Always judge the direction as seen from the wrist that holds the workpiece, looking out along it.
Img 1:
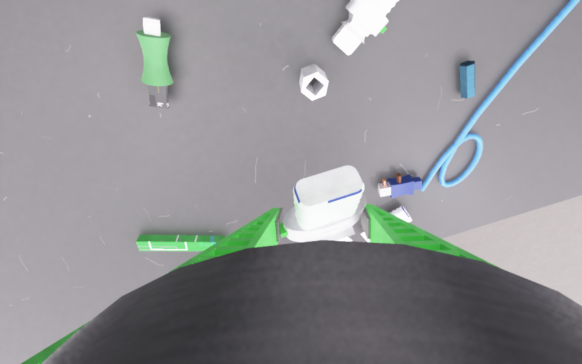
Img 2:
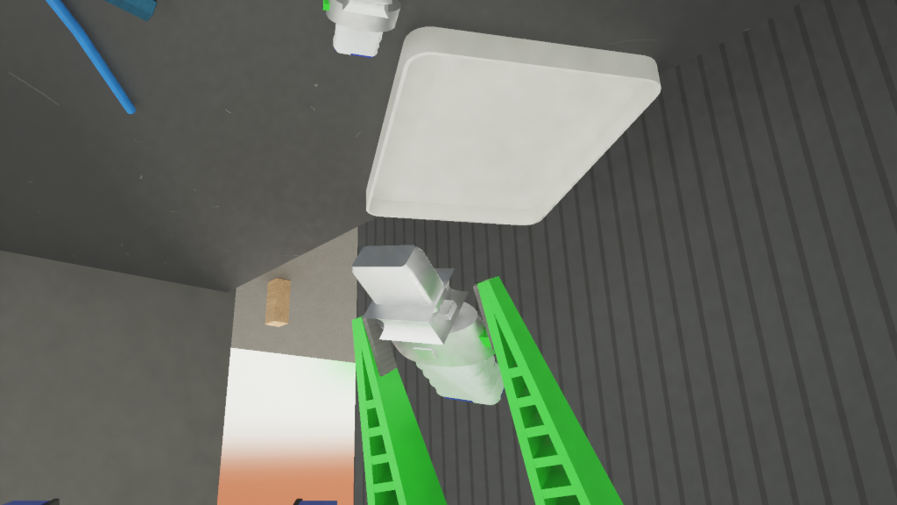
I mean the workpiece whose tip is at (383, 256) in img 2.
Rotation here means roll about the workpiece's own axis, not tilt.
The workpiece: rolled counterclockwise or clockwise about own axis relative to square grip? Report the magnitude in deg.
18° counterclockwise
